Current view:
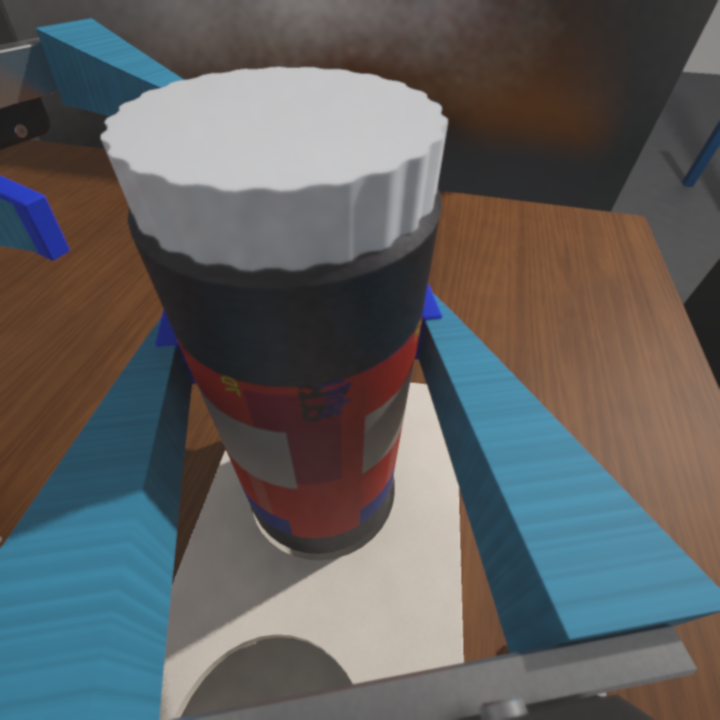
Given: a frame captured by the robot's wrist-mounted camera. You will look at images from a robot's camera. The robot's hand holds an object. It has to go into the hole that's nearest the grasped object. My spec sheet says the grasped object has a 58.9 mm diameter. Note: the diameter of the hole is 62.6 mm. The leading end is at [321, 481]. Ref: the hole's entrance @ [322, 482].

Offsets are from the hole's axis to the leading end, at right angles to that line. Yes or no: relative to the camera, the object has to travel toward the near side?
No

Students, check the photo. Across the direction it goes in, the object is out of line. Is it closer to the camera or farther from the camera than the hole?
Closer

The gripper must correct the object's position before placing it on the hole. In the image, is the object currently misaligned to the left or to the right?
To the left

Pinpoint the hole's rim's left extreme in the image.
[249, 492]

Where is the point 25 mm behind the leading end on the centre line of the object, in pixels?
[317, 451]

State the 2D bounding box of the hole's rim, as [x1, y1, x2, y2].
[249, 421, 395, 560]

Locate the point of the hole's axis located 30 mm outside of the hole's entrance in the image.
[319, 447]

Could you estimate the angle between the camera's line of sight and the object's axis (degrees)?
25°

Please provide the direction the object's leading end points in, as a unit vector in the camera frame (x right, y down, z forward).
[-0.01, 0.67, 0.74]

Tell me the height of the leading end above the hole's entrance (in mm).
4.5 mm

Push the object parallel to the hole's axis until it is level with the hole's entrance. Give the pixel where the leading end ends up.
[321, 485]
